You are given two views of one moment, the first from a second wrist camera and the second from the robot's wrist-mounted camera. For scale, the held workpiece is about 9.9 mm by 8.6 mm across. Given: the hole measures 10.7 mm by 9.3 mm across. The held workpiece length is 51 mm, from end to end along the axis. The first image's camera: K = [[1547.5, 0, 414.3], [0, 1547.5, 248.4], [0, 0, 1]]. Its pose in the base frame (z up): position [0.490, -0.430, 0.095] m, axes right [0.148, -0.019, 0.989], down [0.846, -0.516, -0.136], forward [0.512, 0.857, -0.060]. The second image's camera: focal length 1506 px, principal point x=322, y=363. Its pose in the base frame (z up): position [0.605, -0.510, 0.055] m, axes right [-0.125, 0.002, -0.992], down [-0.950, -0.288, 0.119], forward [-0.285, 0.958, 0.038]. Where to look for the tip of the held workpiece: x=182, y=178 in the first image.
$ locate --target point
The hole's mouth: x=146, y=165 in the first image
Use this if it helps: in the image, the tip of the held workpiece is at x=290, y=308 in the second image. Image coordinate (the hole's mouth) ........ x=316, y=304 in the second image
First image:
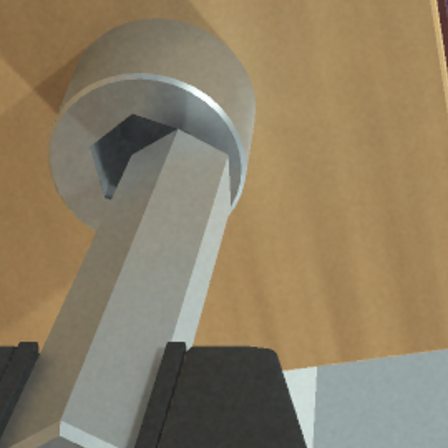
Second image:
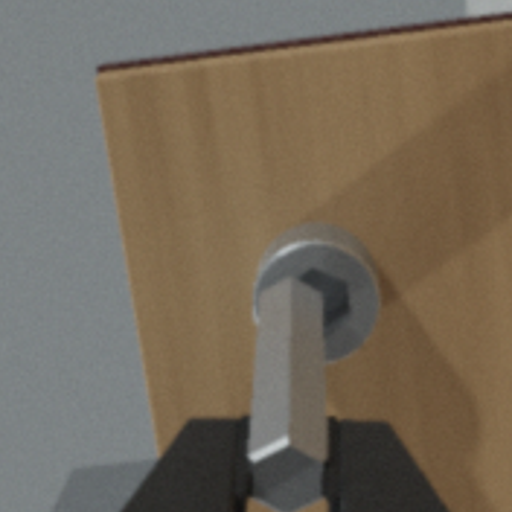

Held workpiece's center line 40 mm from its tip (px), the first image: x=100, y=402
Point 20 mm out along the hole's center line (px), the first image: x=114, y=282
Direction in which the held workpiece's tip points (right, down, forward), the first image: [0.00, -0.41, 0.91]
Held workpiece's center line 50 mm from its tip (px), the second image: x=287, y=474
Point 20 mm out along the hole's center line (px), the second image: x=315, y=343
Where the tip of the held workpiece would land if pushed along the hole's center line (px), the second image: x=291, y=303
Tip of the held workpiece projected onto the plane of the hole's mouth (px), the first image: x=185, y=165
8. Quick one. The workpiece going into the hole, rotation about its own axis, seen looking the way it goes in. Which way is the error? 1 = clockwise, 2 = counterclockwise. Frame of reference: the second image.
1
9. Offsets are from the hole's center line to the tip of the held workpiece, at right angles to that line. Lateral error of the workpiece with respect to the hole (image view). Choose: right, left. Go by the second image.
Left
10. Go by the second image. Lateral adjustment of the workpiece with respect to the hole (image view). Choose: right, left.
Right
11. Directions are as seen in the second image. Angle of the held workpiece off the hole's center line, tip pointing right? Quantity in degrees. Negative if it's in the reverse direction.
-1
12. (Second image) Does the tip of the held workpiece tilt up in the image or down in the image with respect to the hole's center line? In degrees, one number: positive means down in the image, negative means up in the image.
-7
